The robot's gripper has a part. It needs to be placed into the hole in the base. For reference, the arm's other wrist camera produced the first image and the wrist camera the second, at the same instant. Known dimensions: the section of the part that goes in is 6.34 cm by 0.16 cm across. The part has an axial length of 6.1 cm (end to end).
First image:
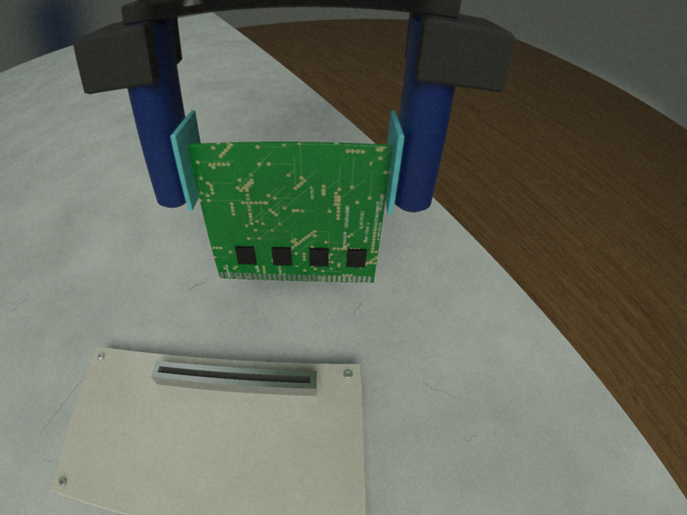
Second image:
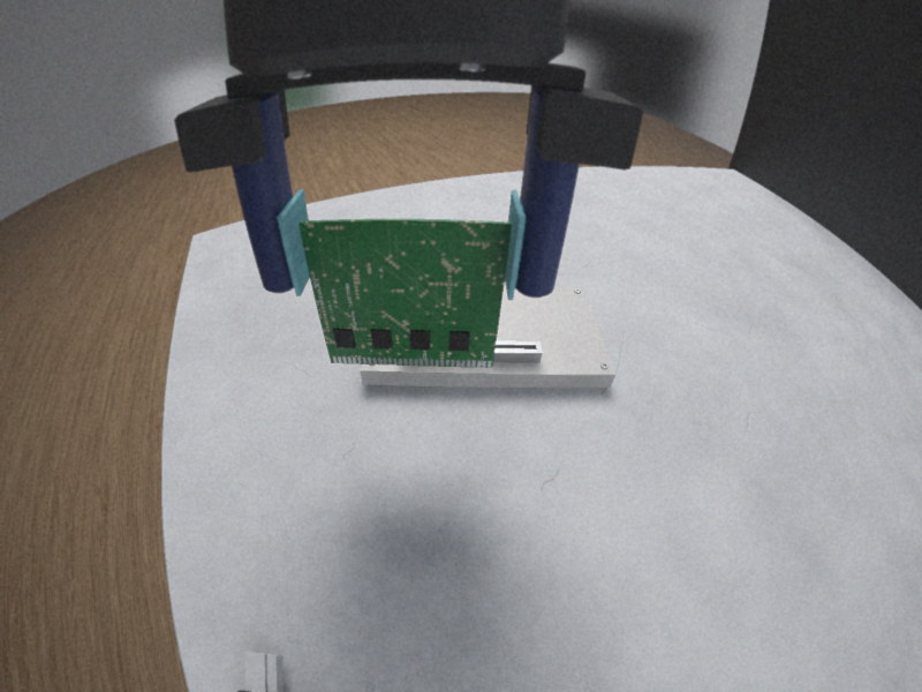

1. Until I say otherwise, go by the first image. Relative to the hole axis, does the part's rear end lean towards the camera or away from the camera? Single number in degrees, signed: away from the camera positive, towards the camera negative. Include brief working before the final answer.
If it were straight, the part would be seen about 42° from end-on
It's seen about 42° from end-on
Its rear end leans 42 - 42 = 0°
Answer: 0
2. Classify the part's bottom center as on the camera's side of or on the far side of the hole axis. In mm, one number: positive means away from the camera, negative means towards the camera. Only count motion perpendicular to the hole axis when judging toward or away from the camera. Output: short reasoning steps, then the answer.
The first image: bottom at [295, 279], hole at [230, 375]
The second image: bottom at [410, 364], hole at [470, 345]
Let g be the gap along the axis, d the offset away from the first image's camera, and s the offset to the right in the first image
s ≈ 34.3 mm
In the first image it looks 25.4 mm out along the axis: 0.5 g + 0.84 d - 0.19 s = 25.4
In the second image it looks -9.1 mm out along the axis: 0.71 g - 0.65 d - 0.26 s = -9.1
Solving: g = 22.3 mm, d = 24.7 mm
Answer: +24.7
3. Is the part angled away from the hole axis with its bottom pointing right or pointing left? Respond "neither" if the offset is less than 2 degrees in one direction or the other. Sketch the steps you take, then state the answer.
Bottom at [295, 279]
50 mm back along its center line: [288, 173]
If it were straight, that would be at [288, 173]
The difference has a component of 0.0 px right
At about 3.11 px/mm, that's 0.0 / 3.11 = 0.0 mm
Its rear end leans asin(0.0 / 50) = 0° that way
Answer: neither
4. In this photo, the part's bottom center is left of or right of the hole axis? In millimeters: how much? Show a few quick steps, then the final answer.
Bottom at [295, 279], hole at [230, 375]
Gap along the axis ≈ 22.1 mm
Pushed straight in, it lands at [298, 312]
Its miss has a component of 80.1 px right
Scale that way ≈ 2.34 px/mm
Offset = 80.1 / 2.34 = 34.2 mm
Answer: Right, 34.2 mm
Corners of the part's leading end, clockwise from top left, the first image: [223, 276], [370, 280], [371, 283], [222, 278]
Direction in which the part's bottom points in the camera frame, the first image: [-0.04, 0.71, 0.70]
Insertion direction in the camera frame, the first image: [-0.04, 0.71, 0.70]
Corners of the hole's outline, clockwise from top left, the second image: [404, 342], [536, 345], [537, 349], [403, 346]
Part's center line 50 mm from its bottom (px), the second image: [403, 252]
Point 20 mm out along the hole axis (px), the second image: [473, 314]
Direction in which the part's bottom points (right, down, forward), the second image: [-0.04, 0.71, 0.70]
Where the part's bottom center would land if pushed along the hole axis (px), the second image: [413, 399]
